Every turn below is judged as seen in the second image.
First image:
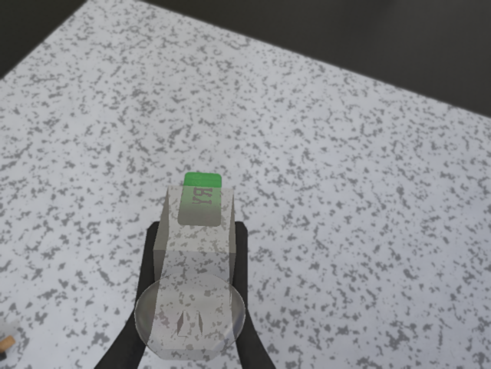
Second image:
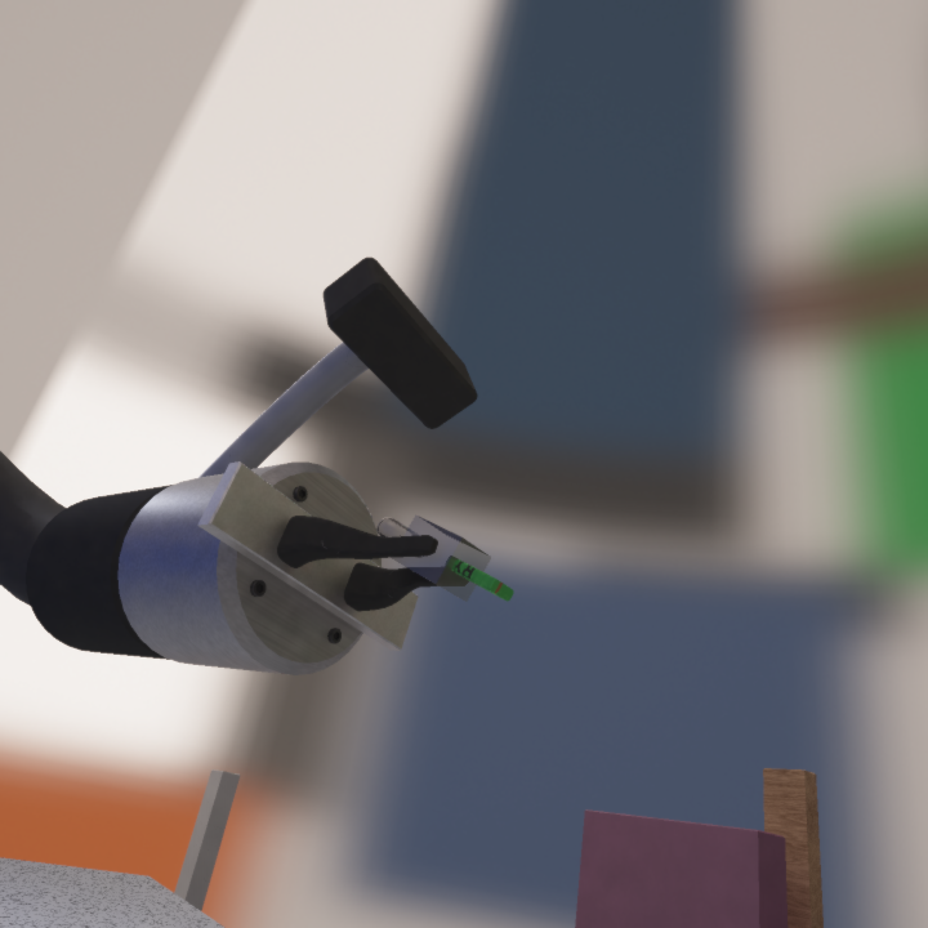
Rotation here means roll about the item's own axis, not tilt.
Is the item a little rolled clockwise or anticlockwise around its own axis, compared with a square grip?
anticlockwise
